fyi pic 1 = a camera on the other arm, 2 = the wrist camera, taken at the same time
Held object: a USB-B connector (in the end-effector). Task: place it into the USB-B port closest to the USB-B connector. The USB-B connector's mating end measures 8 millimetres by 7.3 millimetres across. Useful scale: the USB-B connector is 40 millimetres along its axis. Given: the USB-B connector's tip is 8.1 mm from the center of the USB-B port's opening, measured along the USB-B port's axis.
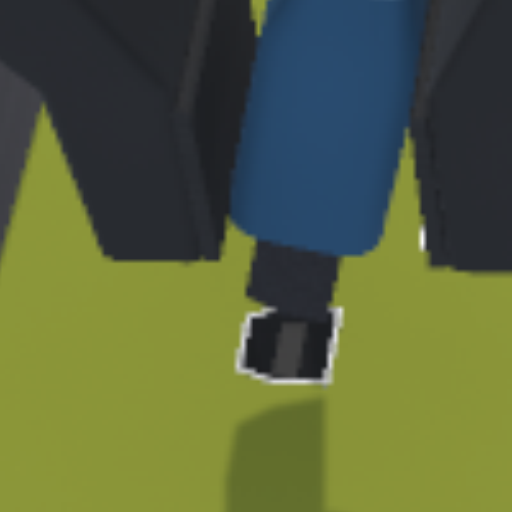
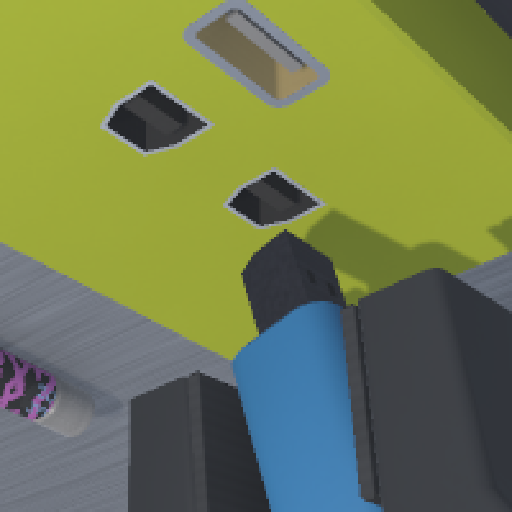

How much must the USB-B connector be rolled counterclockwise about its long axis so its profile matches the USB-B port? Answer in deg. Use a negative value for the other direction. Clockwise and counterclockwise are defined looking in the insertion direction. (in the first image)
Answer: 0

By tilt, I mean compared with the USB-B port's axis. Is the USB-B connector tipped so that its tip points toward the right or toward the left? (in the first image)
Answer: Its tip points toward the left.

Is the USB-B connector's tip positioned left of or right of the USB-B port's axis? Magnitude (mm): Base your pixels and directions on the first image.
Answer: Right, 1.1 mm

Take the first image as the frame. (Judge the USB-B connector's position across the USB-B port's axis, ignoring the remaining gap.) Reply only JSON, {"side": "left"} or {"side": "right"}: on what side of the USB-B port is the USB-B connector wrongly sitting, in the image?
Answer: {"side": "right"}

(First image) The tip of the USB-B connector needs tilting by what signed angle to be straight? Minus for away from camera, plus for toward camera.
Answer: +4°

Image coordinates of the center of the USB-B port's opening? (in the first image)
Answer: (288, 344)

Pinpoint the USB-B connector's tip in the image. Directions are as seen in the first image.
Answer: (291, 282)

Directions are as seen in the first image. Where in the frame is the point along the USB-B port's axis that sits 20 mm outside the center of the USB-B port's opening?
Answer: (262, 186)

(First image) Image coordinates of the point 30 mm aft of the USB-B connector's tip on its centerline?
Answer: (342, 41)

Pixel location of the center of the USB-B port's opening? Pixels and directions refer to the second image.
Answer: (270, 202)

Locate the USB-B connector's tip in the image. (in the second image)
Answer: (282, 262)

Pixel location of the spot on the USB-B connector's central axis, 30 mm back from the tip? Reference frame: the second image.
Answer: (356, 498)

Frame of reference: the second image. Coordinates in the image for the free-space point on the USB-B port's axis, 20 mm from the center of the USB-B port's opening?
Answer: (278, 365)

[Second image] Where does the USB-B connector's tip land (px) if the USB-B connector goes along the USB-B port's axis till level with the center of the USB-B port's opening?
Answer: (278, 197)

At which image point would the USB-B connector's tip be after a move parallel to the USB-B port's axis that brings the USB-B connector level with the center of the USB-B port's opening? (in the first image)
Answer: (301, 344)

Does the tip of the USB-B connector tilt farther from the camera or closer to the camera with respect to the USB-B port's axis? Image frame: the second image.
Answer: Farther
